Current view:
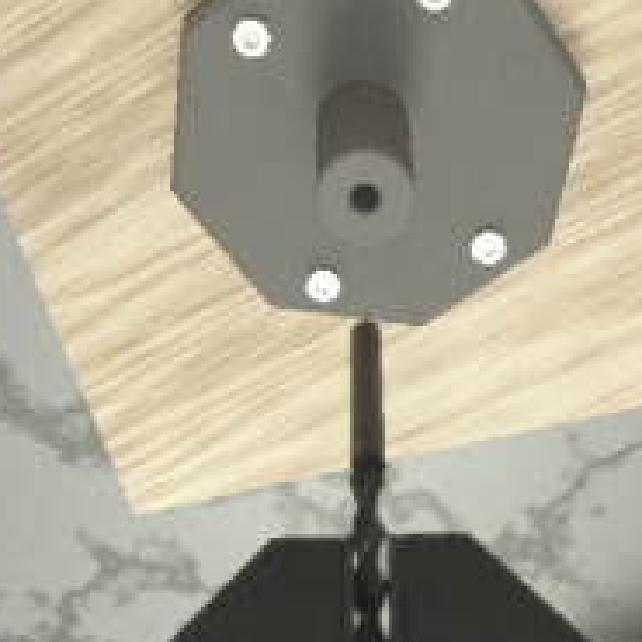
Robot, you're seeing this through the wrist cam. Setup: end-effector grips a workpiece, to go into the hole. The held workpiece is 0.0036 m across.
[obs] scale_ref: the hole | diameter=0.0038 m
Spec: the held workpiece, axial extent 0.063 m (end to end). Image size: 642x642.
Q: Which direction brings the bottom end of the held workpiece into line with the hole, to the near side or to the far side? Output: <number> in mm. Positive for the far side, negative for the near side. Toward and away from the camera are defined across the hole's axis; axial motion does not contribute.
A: -0.4
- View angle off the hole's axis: 26°
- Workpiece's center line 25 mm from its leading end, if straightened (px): (369, 459)
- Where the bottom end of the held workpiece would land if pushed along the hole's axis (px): (361, 203)
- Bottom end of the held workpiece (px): (365, 333)
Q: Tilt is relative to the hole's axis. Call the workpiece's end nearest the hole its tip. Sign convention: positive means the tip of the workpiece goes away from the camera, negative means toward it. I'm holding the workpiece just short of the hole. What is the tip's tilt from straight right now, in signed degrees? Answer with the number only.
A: 2
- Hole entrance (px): (365, 199)
